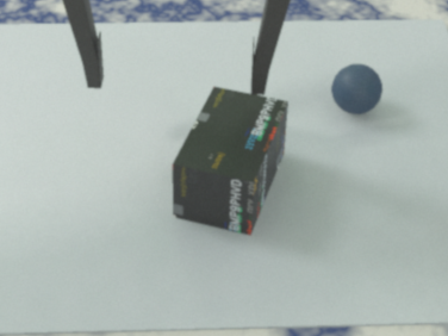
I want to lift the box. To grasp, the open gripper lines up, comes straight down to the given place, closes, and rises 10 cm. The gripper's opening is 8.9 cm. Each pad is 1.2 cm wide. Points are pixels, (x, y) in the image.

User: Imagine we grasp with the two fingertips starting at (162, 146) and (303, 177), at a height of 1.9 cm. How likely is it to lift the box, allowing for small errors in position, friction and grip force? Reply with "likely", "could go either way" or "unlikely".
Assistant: likely
